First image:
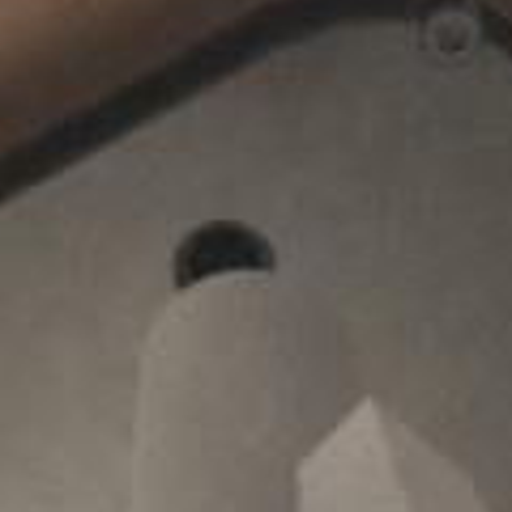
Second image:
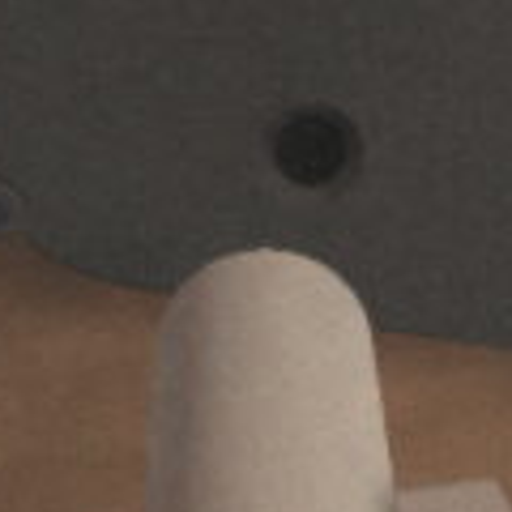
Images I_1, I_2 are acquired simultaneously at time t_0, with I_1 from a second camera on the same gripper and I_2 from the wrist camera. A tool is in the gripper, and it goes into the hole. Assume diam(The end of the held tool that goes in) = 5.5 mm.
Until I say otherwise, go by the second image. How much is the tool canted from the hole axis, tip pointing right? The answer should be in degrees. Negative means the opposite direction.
0
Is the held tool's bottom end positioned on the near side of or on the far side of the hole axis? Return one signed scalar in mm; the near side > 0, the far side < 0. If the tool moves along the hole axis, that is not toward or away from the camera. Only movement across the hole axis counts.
-2.4
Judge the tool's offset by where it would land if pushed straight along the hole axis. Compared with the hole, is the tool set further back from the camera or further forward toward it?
Further back
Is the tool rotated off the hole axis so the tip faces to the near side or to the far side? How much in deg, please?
0°
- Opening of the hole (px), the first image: (224, 268)
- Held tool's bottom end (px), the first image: (244, 272)
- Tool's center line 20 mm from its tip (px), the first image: (249, 391)
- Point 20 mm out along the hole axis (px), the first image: (226, 375)
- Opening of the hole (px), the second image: (310, 156)
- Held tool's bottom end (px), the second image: (259, 252)
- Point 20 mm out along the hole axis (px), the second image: (321, 256)
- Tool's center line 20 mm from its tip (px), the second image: (264, 372)
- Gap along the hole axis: 12.5 mm
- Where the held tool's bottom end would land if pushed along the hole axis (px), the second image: (257, 191)
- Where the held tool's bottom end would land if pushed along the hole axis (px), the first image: (242, 211)
